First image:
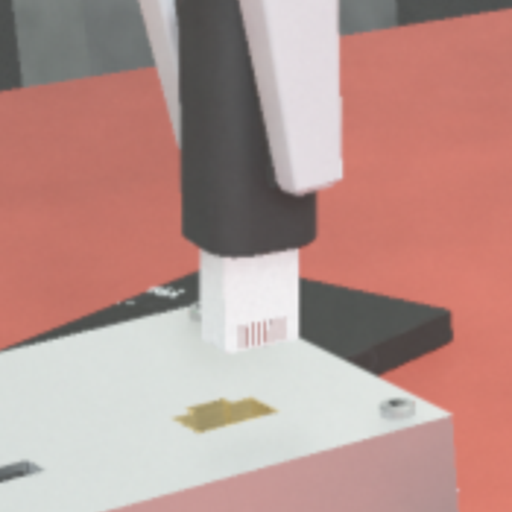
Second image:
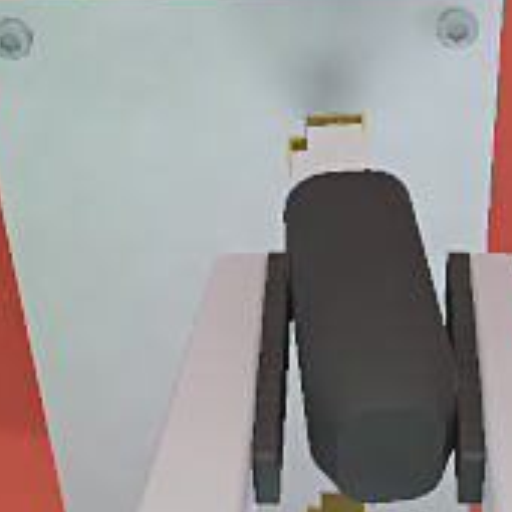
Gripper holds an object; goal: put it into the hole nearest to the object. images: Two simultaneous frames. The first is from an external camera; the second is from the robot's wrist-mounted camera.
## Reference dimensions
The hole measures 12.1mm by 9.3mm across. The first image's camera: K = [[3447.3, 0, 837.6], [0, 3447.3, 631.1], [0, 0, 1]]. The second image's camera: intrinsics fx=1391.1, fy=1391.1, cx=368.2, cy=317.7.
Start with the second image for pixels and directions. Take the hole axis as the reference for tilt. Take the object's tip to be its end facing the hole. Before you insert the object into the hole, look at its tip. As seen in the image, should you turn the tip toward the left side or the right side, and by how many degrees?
The right side, 4.1 degrees
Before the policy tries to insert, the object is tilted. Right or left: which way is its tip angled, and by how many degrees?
Left, 4.1 degrees
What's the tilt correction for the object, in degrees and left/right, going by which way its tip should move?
4.1° right
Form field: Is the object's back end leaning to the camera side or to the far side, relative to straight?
The back end leans 2.9° to the camera side.
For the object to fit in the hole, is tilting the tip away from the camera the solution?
No
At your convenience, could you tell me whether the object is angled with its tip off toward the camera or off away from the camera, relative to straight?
Away
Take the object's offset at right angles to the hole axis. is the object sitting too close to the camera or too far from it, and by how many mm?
too close to the camera, 5 mm
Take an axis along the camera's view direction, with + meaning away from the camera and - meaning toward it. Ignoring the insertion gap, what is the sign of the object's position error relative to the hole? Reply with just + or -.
-
